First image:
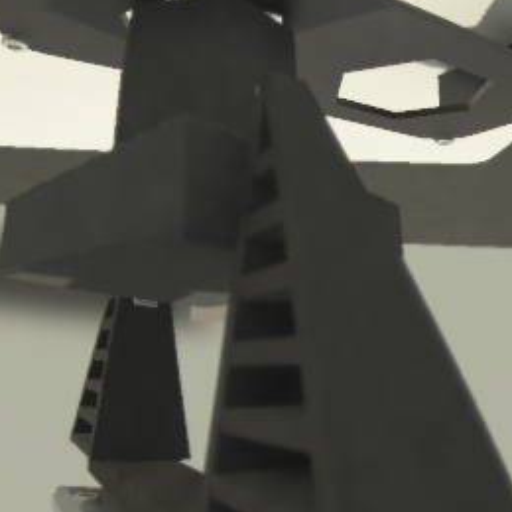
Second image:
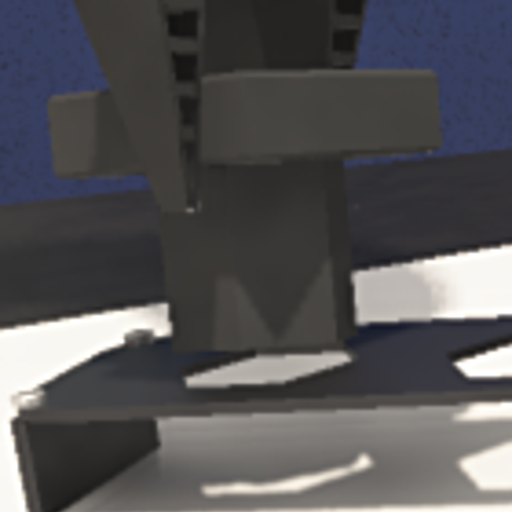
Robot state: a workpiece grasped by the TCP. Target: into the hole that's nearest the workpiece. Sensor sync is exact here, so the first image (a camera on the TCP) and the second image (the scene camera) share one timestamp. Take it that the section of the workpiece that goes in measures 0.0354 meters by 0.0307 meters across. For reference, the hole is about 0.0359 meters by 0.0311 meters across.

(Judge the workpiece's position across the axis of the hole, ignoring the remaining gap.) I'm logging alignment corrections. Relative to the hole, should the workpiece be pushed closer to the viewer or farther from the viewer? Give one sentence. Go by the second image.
It should be pushed closer to the viewer.
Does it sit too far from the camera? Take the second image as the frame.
Yes.
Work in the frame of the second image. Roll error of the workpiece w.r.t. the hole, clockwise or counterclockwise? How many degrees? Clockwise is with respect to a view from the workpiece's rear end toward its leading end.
Clockwise, 21°
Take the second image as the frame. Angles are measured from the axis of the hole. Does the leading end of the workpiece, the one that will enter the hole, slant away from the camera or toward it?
toward
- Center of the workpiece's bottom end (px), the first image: (204, 43)
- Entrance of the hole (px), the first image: (204, 35)
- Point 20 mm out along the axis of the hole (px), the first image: (195, 130)
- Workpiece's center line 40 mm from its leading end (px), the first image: (198, 246)
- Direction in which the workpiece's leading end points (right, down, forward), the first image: [0.00, -0.91, 0.41]
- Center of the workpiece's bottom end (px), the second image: (266, 344)
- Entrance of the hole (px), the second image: (267, 363)
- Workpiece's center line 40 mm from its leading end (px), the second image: (246, 120)
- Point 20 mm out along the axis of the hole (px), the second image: (250, 254)
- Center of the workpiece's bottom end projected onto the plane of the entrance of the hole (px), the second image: (268, 360)
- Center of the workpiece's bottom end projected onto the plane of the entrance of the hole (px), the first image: (206, 30)
